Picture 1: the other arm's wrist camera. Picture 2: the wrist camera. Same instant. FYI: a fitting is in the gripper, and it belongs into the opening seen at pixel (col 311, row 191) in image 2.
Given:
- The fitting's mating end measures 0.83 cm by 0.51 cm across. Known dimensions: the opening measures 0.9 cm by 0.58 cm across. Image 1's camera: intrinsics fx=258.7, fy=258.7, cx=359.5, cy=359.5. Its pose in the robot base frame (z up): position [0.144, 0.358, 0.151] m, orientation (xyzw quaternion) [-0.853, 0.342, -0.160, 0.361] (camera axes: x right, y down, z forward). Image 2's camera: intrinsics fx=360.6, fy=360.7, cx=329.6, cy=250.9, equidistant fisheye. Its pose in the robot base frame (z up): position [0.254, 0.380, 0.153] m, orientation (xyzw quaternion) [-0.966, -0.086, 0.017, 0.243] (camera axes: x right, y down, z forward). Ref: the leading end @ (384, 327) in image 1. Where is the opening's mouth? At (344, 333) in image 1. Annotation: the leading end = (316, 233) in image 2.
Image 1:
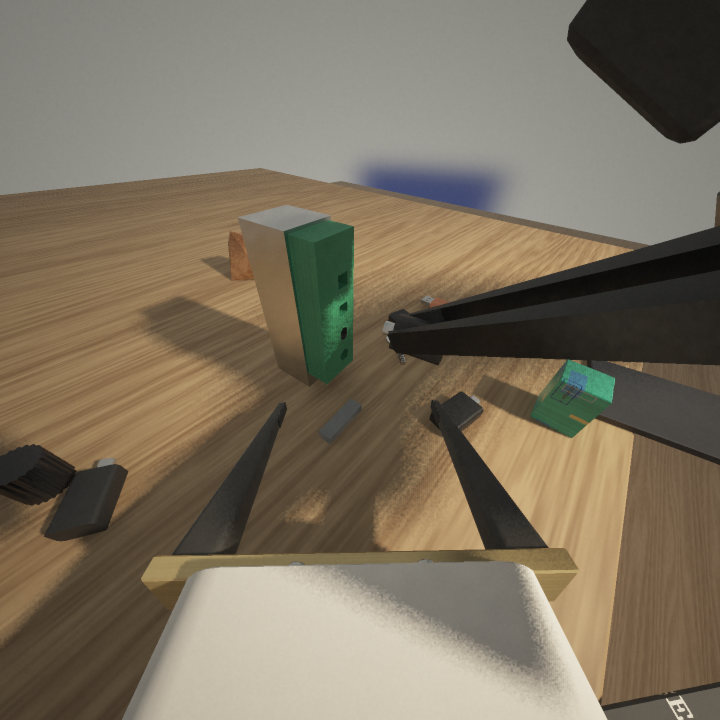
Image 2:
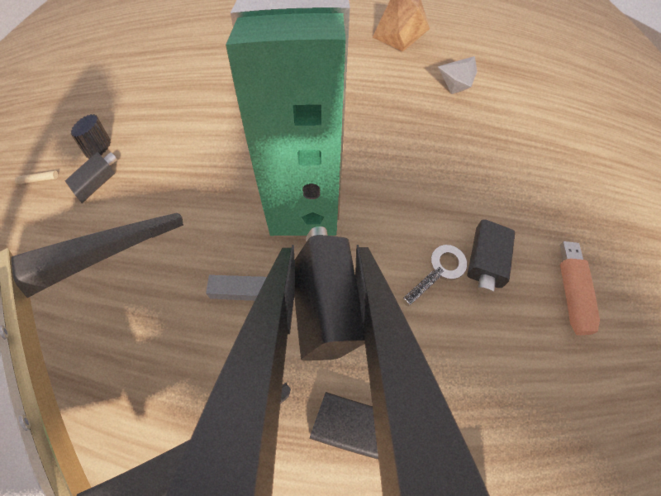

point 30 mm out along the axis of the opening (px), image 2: (310, 263)
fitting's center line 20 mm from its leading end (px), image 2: (324, 295)
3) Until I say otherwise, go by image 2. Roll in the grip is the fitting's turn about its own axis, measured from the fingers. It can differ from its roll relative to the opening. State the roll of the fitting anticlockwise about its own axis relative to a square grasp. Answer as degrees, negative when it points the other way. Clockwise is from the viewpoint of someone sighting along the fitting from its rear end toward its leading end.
-23
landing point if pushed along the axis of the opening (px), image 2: (317, 163)
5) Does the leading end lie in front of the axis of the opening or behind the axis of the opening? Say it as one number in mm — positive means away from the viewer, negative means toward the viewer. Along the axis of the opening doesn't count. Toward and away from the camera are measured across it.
-16
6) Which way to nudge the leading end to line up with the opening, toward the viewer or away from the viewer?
away
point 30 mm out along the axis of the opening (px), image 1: (382, 351)
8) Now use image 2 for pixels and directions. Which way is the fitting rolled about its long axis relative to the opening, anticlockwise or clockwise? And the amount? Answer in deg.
clockwise, 23°
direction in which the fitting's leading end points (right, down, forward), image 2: [-0.13, -0.87, 0.47]
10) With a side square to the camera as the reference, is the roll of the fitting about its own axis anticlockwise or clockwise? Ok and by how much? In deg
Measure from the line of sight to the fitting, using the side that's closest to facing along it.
clockwise, 25°
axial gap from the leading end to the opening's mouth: 28 mm
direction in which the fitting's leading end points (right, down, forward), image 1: [-0.88, -0.34, 0.33]
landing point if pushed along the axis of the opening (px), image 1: (345, 311)
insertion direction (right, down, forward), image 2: [-0.01, -0.88, 0.47]
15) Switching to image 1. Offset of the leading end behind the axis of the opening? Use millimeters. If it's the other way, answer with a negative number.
-9
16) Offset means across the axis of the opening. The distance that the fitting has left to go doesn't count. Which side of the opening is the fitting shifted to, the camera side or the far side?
The camera side, 9 mm.
